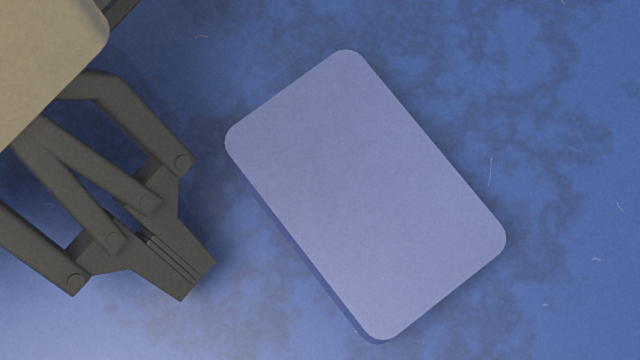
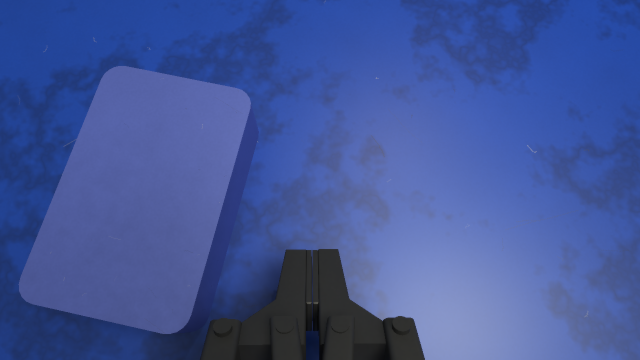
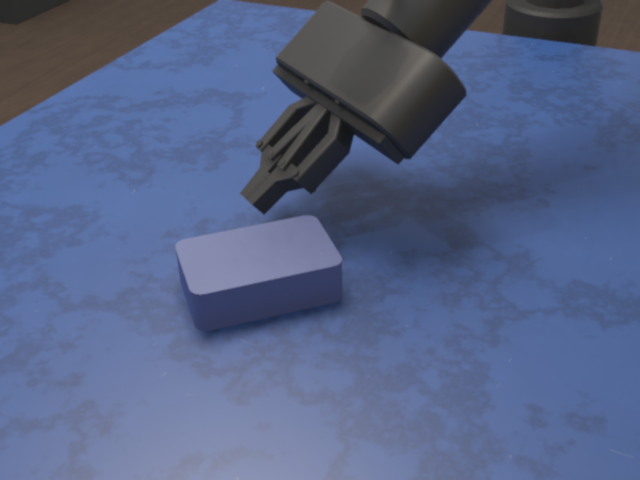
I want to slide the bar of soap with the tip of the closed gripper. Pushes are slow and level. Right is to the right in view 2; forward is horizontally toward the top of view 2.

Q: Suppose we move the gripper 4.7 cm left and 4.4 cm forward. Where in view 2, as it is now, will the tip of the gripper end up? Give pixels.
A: (174, 132)

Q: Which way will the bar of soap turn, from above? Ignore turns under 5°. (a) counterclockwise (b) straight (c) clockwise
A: a
